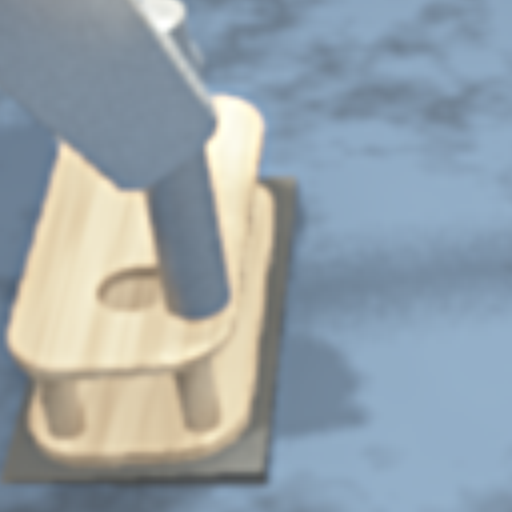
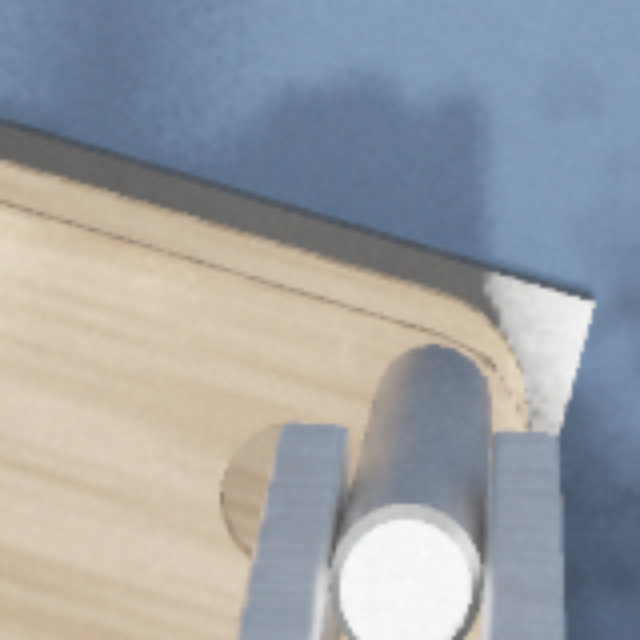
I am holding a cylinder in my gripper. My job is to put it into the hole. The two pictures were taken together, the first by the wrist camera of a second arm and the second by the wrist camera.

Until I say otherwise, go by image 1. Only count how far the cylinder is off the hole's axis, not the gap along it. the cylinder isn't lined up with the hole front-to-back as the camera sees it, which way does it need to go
back, away from the camera

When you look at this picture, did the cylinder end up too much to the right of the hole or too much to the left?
right

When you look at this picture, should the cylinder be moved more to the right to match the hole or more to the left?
left
